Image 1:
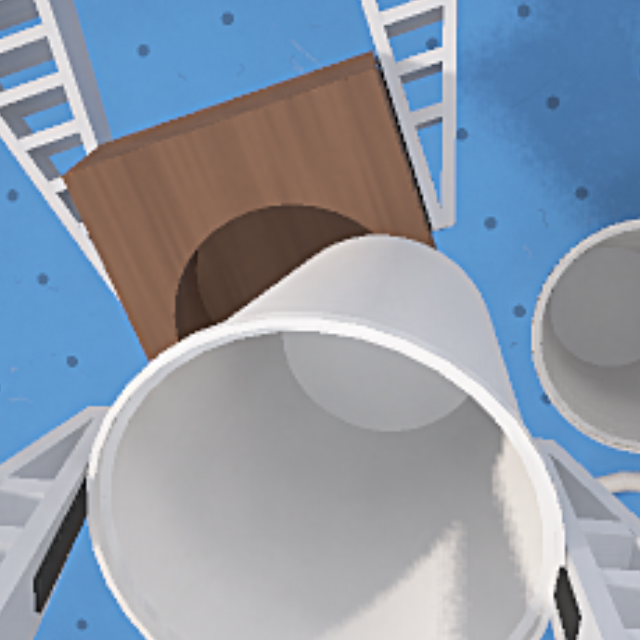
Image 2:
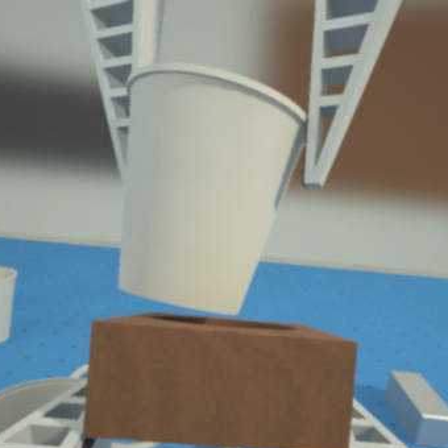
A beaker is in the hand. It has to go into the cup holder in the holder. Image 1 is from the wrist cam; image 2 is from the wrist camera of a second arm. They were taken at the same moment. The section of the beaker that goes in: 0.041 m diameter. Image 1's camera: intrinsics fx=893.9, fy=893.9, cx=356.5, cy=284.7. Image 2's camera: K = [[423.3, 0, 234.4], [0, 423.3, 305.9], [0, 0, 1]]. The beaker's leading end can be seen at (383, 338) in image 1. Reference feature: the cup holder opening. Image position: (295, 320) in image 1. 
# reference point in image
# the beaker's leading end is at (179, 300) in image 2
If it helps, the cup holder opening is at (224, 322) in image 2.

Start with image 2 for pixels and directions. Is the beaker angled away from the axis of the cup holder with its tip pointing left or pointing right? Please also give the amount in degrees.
left, 8°

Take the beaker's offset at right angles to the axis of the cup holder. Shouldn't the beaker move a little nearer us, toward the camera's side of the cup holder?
Yes

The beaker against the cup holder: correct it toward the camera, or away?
toward the camera

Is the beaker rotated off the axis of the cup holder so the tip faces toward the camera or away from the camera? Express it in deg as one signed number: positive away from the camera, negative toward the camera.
4

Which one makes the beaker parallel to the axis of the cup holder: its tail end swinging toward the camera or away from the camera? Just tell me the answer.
away

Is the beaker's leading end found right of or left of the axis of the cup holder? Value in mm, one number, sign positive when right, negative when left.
-16

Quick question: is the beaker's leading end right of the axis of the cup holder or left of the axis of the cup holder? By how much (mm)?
left, 16 mm
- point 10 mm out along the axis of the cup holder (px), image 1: (291, 342)
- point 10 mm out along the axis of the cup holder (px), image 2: (227, 291)
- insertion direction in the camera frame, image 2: [-0.08, 1.00, 0.01]
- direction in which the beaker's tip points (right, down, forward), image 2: [-0.23, 0.97, 0.07]
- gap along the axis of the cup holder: 6 mm
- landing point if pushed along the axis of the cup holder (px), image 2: (178, 317)
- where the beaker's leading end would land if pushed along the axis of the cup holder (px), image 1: (382, 325)
